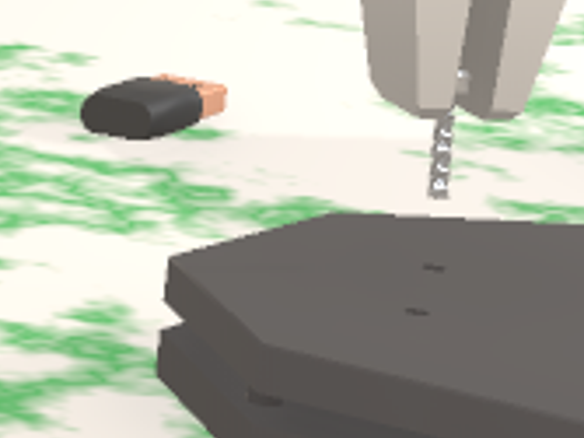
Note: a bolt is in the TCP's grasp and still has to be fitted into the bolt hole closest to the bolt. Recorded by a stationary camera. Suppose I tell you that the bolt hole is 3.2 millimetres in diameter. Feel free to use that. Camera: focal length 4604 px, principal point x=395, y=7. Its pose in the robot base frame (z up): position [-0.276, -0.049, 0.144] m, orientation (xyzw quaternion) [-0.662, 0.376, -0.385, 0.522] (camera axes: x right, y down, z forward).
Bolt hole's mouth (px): x=433, y=268
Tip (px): x=437, y=198
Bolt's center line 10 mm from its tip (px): x=443, y=121
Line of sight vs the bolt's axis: 86°
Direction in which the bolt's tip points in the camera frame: [-0.08, 1.00, 0.03]
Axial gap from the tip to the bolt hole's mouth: 9.0 mm
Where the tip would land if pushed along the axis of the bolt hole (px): x=429, y=265
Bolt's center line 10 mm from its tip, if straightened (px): x=446, y=123

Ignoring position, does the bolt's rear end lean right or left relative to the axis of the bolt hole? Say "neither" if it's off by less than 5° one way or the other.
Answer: neither

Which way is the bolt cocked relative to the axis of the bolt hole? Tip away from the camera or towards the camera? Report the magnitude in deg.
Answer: Can't tell exactly from this view: somewhere between 24° towards and 12° away. A closer look or another angle would help.

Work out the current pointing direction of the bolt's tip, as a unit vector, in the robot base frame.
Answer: [-0.10, -0.08, -0.99]

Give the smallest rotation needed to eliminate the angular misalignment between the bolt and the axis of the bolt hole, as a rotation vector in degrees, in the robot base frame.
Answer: [5, -6, 0]

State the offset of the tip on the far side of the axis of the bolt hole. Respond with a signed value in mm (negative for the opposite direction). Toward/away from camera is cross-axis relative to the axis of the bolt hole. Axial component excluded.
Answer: 1.0

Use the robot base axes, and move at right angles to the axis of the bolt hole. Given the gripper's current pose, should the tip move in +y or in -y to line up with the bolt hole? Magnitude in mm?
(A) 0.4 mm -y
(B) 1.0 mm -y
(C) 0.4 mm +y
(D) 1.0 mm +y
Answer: B
